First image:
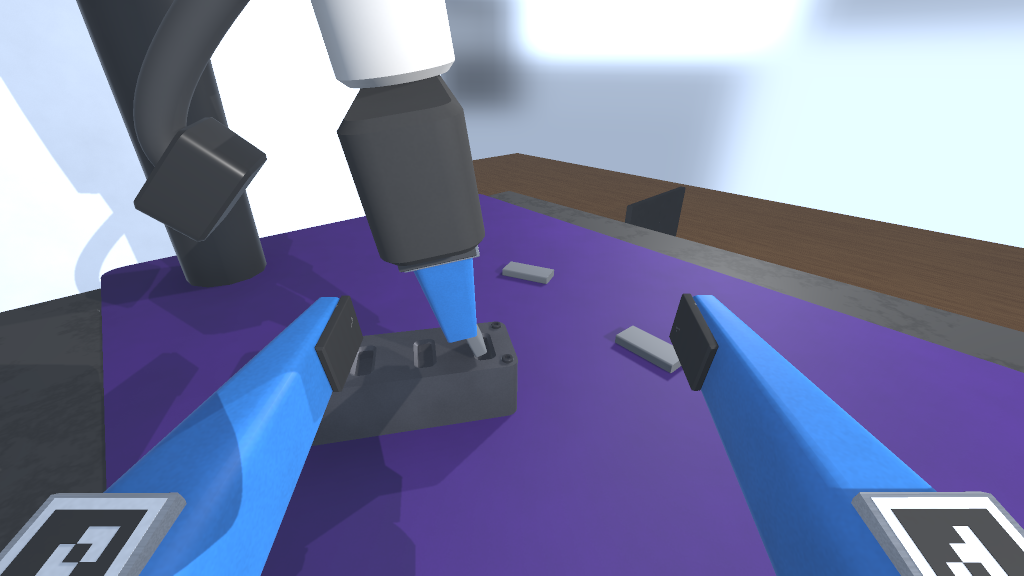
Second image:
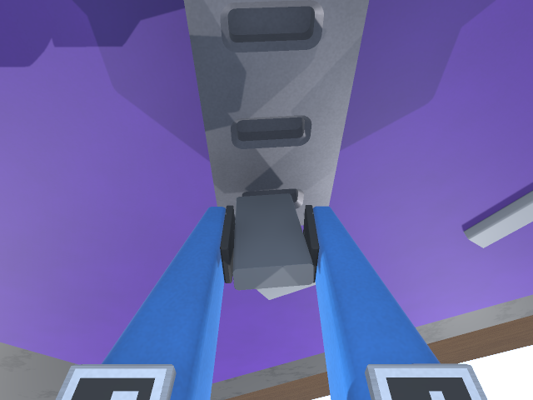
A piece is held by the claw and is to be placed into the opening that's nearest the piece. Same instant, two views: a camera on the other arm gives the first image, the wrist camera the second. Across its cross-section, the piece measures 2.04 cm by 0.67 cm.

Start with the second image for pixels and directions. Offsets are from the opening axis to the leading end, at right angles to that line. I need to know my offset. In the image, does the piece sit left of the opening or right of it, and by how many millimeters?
Left of it, 2.6 mm
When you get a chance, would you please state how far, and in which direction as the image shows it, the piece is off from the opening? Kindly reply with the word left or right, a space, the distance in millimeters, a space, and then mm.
left 2.6 mm
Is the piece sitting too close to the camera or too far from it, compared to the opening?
Too close
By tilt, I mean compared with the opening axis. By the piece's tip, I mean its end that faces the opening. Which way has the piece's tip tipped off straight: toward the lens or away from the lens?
Away from the lens, by 21°.
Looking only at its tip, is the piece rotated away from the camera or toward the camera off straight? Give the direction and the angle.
Away from the camera, 21°
